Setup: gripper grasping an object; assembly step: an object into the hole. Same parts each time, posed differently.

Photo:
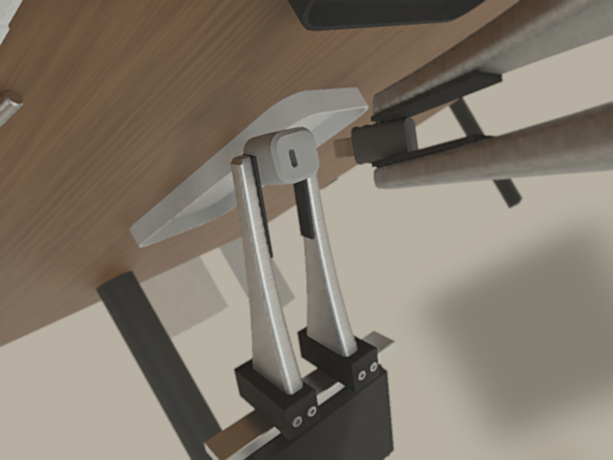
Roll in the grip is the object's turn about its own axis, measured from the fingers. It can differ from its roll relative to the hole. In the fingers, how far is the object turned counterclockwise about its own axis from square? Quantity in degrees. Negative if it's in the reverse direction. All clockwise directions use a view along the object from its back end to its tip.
13

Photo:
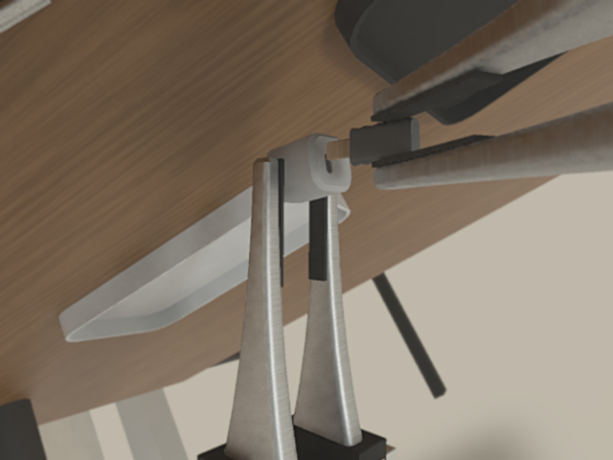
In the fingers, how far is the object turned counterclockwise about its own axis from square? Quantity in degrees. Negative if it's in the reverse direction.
0

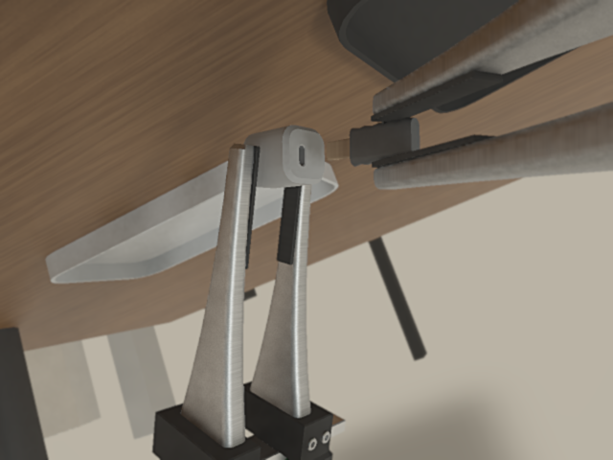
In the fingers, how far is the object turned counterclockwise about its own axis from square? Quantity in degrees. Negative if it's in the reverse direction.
0

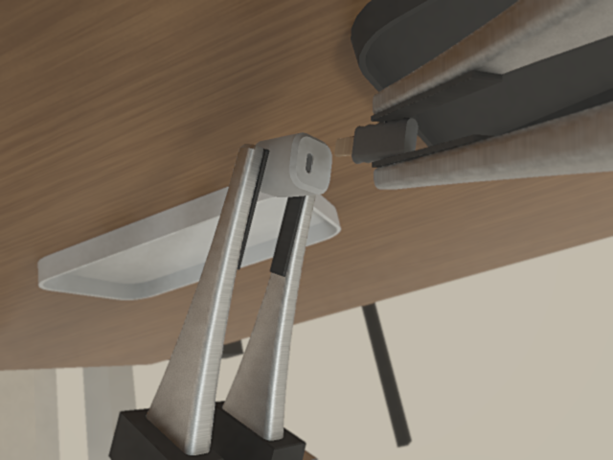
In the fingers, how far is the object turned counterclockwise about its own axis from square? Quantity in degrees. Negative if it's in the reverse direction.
-8

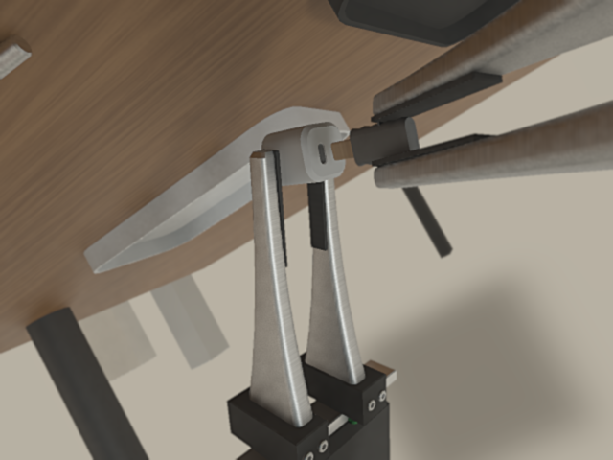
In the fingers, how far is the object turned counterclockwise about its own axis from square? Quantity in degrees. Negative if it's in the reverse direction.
17

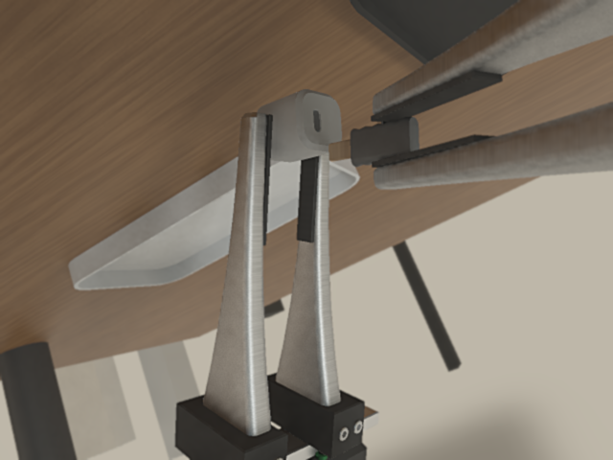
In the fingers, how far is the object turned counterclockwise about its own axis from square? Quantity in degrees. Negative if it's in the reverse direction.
0

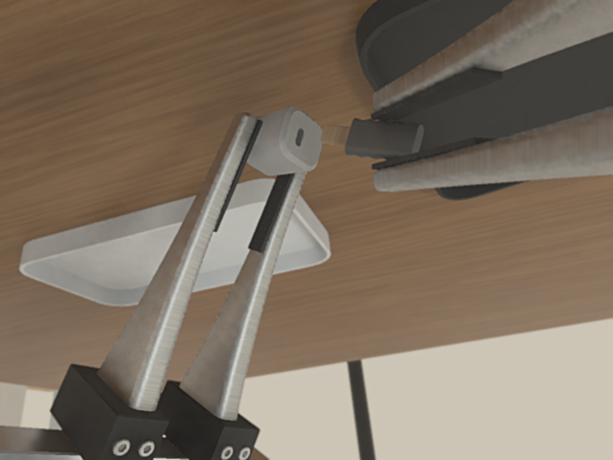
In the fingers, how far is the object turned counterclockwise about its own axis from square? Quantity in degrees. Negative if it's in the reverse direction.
-13

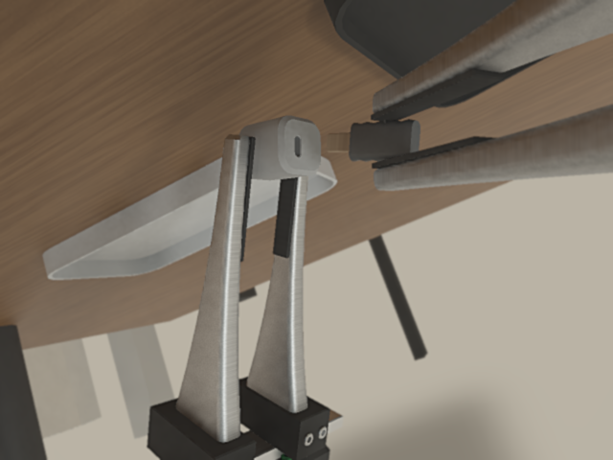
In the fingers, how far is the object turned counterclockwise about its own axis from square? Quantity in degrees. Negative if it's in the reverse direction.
0
